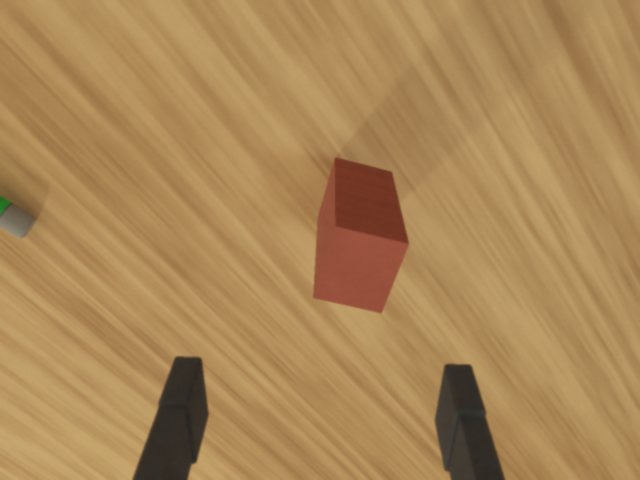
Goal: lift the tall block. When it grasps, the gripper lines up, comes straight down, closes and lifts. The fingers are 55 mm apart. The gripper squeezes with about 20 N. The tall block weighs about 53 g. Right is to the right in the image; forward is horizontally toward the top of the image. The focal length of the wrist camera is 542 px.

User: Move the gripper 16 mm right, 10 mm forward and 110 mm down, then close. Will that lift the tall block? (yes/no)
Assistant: no
